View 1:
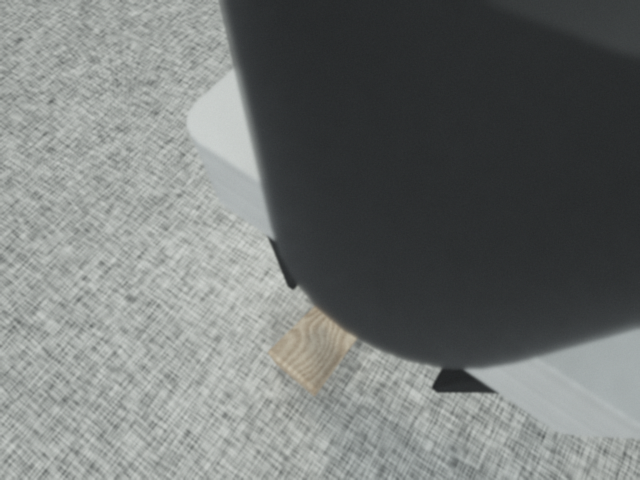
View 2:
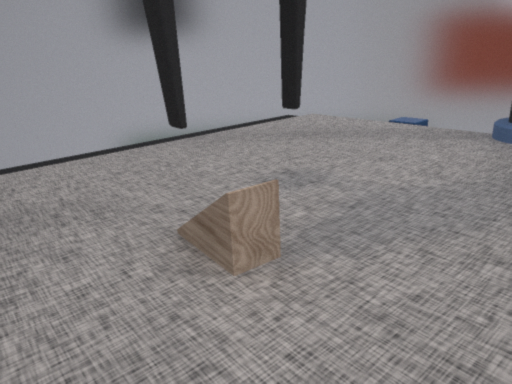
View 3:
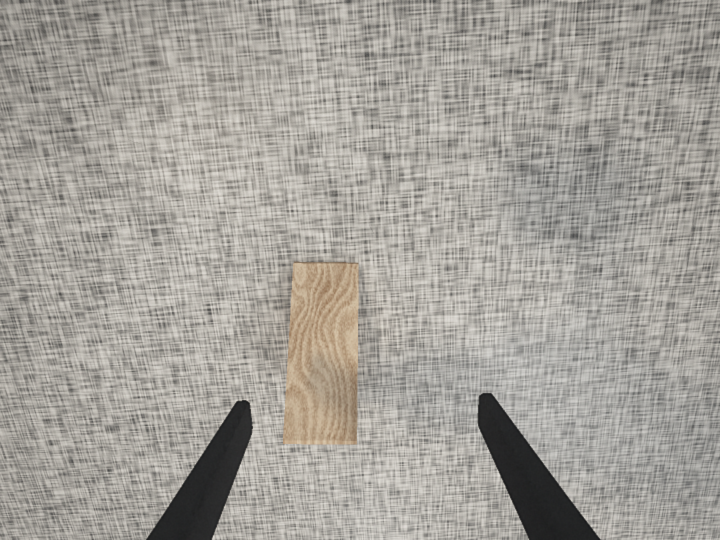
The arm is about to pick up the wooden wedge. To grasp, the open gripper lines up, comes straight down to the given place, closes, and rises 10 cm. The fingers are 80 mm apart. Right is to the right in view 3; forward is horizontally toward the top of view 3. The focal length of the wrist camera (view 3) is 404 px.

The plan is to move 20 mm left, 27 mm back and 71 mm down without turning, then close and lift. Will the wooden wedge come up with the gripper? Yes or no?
Yes

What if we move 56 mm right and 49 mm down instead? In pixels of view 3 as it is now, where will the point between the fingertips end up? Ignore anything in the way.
[481, 348]

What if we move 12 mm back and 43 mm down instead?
[362, 378]

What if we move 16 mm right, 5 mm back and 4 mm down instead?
[409, 417]

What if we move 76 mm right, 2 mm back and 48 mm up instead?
[682, 538]
